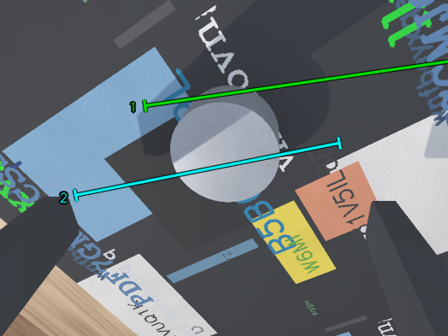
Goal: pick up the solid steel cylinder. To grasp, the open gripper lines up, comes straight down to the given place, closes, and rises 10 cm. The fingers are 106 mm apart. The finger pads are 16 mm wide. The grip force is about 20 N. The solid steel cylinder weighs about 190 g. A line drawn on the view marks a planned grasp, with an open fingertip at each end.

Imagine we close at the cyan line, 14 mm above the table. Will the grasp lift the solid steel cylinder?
Yes.
